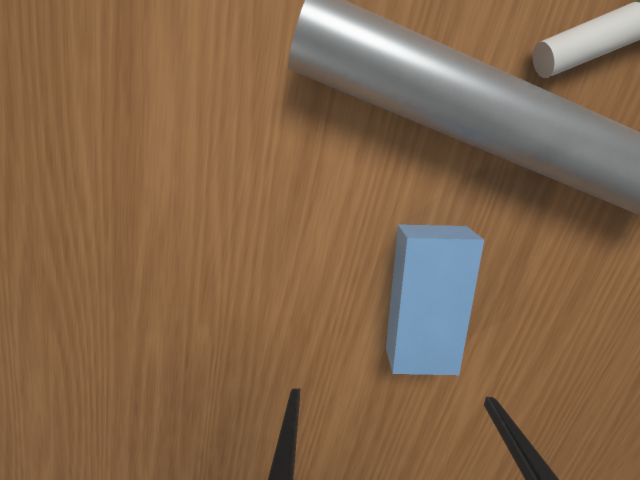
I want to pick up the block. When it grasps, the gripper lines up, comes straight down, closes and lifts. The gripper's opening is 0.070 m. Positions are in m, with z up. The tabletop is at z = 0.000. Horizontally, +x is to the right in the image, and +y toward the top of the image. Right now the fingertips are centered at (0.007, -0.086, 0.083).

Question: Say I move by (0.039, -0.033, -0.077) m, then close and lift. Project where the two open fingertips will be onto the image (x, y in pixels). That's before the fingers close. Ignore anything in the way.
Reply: (372, 342) and (485, 347)

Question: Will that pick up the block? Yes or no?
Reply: Yes

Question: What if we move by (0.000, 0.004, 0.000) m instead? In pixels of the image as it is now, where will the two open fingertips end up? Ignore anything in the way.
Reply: (300, 384) and (486, 392)

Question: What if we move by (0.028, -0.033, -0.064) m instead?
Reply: (355, 356) and (475, 362)

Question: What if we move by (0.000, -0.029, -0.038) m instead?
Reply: (305, 382) and (443, 388)

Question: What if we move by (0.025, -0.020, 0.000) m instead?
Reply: (364, 433) and (540, 440)
